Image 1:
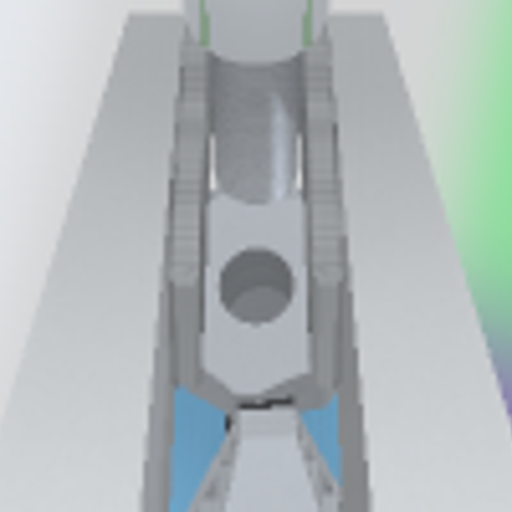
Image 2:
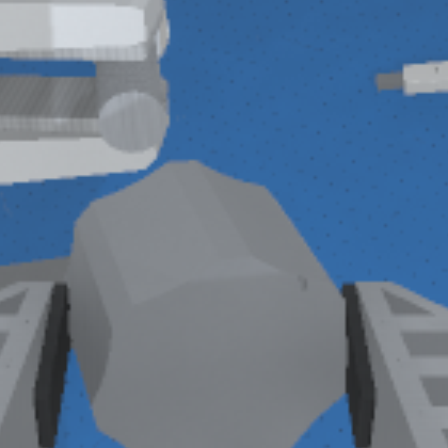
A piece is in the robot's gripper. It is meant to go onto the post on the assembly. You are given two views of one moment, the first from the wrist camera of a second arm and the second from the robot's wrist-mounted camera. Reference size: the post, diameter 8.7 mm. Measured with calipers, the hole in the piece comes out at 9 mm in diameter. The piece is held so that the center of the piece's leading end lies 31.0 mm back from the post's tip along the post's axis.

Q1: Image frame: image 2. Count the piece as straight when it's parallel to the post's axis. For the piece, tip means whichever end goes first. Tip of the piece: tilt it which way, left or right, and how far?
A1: 10° to the right

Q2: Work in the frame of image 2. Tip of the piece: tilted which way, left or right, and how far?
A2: 10° to the left

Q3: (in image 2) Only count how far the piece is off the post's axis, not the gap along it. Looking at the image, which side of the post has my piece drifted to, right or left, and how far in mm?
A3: Right, 3 mm

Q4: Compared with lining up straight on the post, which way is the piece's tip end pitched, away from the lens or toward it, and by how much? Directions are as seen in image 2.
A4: Away from the lens, 3°
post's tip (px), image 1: (255, 166)
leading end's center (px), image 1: (256, 285)
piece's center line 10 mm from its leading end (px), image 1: (260, 310)
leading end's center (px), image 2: (176, 267)
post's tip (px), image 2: (132, 122)
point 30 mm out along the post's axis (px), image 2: (146, 265)
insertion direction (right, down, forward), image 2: [-0.10, -0.59, 0.80]
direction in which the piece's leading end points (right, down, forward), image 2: [-0.27, -0.51, 0.81]
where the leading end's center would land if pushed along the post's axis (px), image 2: (156, 120)
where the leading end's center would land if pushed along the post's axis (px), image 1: (256, 140)
